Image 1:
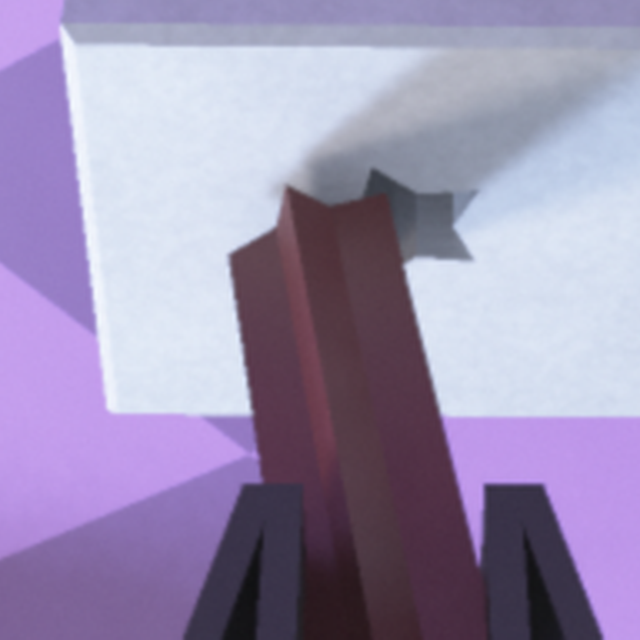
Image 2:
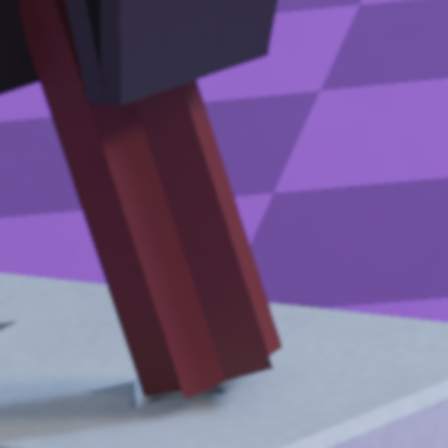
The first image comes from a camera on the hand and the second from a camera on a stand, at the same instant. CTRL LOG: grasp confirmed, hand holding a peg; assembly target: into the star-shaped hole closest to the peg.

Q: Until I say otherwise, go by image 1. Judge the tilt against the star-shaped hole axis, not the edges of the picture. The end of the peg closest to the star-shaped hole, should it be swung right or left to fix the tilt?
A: It should be swung right.
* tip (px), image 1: (316, 241)
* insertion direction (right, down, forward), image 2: [0.15, 0.94, 0.30]
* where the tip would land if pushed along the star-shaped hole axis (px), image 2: (219, 393)
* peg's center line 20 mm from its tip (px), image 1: (383, 572)
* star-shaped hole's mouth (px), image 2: (167, 385)
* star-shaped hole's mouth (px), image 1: (401, 226)
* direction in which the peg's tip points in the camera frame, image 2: [0.33, 0.92, 0.21]
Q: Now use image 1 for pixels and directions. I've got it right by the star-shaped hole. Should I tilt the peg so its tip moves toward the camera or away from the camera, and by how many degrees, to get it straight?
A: Tip toward the camera, 5°
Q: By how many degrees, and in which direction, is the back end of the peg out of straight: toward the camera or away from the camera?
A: 5°, toward the camera
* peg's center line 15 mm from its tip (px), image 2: (142, 145)
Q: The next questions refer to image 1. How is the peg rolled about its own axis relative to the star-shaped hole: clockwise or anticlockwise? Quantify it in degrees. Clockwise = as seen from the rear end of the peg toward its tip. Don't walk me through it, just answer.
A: anticlockwise, 1°
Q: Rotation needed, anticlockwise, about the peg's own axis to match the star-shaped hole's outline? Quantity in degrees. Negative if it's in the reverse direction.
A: -1
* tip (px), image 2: (217, 375)
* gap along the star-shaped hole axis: 1 mm
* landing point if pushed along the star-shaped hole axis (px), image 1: (316, 223)
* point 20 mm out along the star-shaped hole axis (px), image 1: (402, 581)
